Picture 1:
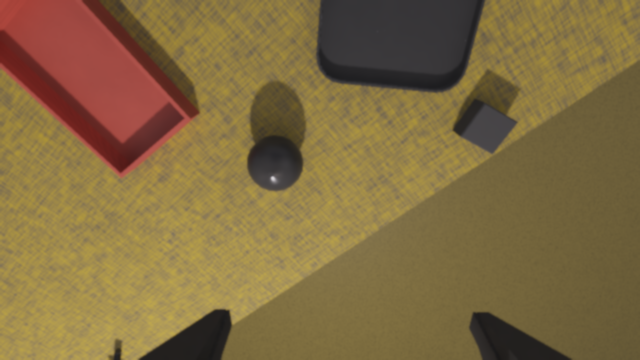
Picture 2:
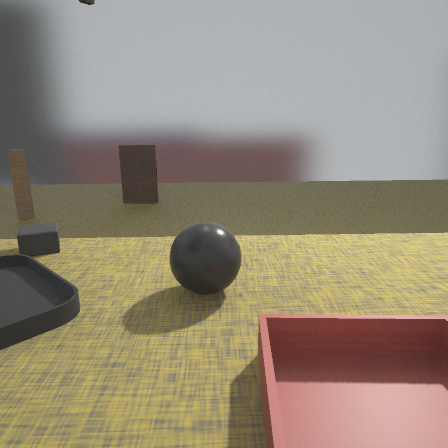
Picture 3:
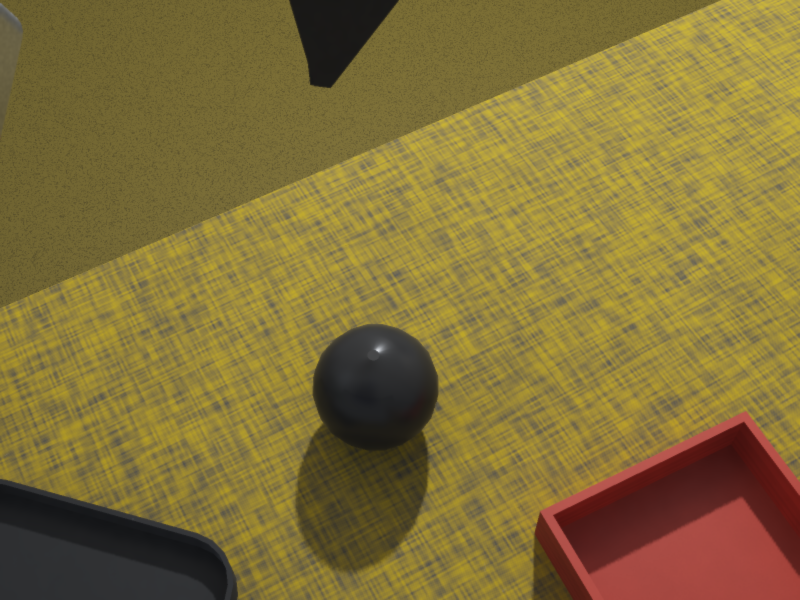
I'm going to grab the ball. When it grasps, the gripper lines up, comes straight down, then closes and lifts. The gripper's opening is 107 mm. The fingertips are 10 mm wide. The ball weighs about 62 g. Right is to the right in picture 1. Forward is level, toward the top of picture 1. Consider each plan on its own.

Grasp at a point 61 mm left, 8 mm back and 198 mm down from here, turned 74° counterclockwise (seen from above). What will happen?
It's held firmly, and lifts cleanly.

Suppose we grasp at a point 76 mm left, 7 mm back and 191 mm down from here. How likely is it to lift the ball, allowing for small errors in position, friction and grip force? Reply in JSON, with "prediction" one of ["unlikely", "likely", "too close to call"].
{"prediction": "too close to call"}

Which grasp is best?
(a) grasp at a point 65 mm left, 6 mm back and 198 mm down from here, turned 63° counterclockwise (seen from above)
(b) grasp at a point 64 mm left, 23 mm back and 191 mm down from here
(a)

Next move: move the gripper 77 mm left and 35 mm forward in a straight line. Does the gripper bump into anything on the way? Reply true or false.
false

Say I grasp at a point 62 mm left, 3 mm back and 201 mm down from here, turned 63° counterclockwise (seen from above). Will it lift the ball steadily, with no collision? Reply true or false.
true

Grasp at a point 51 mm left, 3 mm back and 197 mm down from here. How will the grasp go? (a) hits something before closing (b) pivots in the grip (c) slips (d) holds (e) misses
d
